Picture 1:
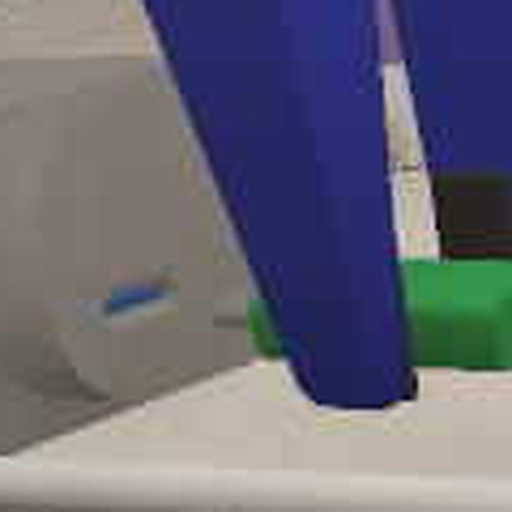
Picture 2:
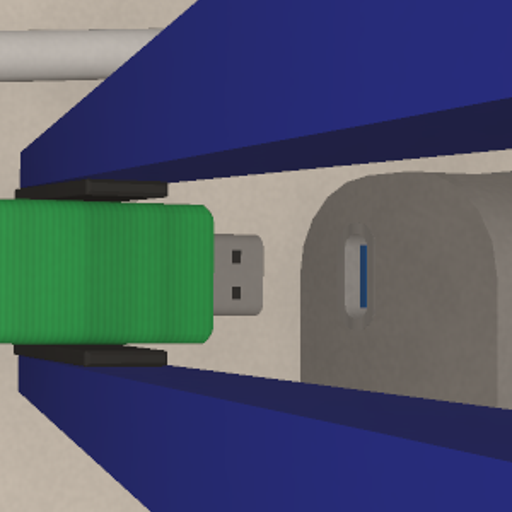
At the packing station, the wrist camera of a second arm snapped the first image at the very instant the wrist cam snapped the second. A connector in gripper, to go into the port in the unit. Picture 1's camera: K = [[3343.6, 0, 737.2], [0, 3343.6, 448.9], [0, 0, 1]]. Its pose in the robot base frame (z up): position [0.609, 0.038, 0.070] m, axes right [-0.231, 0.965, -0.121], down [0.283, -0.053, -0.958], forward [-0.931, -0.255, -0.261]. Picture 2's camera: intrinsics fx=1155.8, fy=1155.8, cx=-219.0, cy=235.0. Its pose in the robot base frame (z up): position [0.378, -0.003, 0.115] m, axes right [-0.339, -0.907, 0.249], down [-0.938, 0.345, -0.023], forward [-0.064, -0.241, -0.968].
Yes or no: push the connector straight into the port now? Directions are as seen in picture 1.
Yes. It's lined up and straight, so guide it straight in.

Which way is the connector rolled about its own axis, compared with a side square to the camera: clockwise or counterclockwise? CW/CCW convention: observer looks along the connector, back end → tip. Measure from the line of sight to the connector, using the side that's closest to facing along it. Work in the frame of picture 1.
counterclockwise
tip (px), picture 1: (243, 304)
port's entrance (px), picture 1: (141, 302)
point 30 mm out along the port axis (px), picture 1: (401, 313)
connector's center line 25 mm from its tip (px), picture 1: (469, 314)
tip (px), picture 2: (256, 275)
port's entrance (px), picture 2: (356, 276)
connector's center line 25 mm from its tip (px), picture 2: (34, 271)
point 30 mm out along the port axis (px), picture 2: (100, 272)
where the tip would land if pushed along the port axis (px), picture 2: (357, 276)
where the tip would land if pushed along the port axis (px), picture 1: (140, 300)
